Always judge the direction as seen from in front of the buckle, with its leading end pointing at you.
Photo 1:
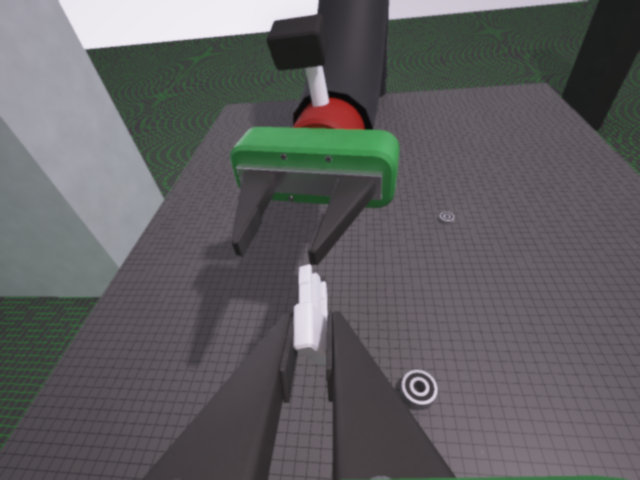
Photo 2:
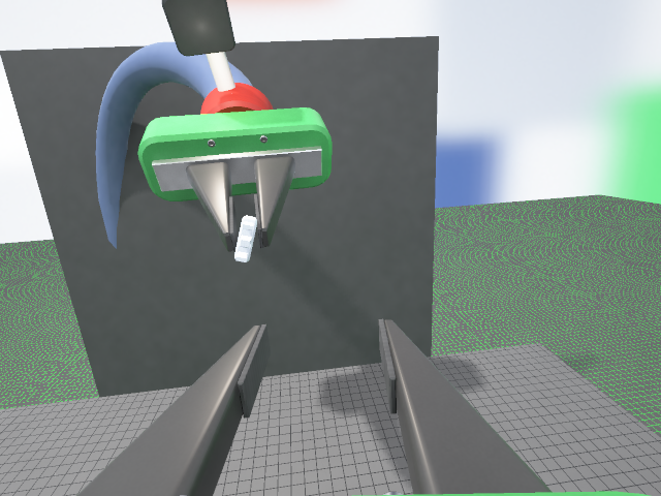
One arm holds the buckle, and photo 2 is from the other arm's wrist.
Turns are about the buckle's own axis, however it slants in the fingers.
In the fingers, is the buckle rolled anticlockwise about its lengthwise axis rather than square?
no
